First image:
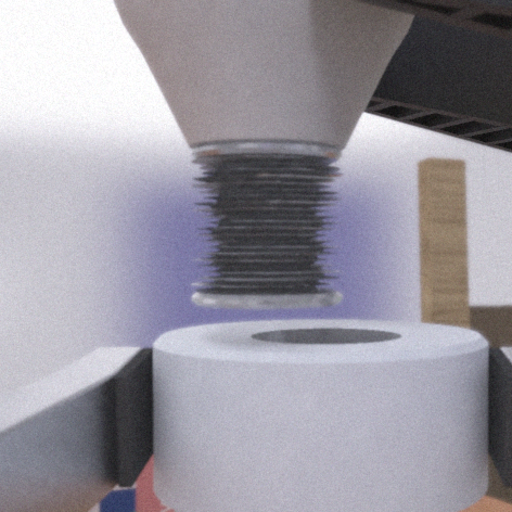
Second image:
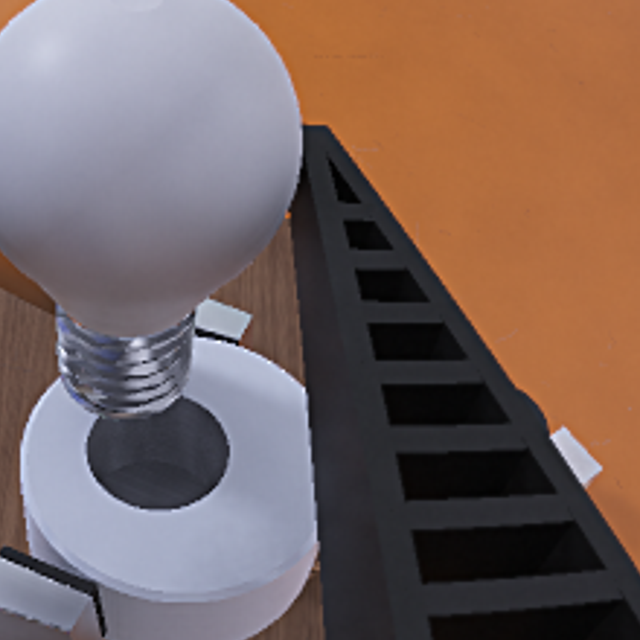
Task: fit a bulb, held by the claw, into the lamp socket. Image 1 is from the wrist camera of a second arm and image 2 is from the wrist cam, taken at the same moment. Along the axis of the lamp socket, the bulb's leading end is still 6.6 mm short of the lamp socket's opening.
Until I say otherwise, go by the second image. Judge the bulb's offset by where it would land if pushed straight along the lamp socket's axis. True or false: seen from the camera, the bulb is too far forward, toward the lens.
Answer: False

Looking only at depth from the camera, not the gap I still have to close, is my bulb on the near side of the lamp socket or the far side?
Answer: It's on the far side.

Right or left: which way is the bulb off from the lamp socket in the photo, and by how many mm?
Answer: Left, 7 mm

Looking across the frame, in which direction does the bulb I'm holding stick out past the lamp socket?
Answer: To the left.
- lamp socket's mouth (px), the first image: [326, 335]
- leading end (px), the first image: [267, 303]
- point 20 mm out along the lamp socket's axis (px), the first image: [326, 225]
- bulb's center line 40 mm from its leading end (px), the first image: [267, 63]
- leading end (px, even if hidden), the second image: [124, 370]
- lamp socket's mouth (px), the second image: [157, 449]
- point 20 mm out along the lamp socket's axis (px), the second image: [163, 387]
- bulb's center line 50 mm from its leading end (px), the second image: [130, 178]
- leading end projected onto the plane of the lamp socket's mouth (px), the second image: [123, 390]
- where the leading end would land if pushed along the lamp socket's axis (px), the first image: [267, 343]

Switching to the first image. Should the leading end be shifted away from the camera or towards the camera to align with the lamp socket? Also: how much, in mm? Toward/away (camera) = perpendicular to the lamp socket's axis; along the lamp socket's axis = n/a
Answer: away, 12 mm
